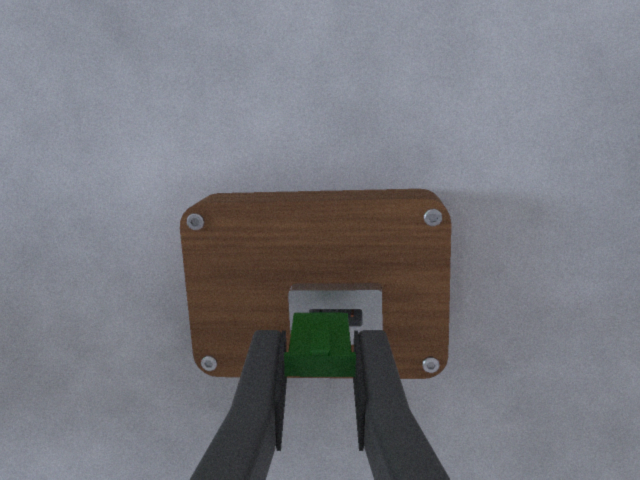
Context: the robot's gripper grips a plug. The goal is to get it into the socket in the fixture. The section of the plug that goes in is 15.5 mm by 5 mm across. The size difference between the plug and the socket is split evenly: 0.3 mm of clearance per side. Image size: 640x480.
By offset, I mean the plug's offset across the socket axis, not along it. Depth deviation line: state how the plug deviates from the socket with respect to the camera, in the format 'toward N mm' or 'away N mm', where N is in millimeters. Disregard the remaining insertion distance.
toward 2 mm

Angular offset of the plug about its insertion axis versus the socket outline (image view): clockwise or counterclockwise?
clockwise

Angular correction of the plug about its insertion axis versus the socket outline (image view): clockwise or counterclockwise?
counterclockwise

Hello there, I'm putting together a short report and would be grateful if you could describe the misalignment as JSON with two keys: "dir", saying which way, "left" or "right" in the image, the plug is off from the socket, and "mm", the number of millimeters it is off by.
{"dir": "left", "mm": 4}

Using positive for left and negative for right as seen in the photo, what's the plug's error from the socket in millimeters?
+4 mm

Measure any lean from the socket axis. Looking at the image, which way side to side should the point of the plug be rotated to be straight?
Right

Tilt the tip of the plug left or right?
Right
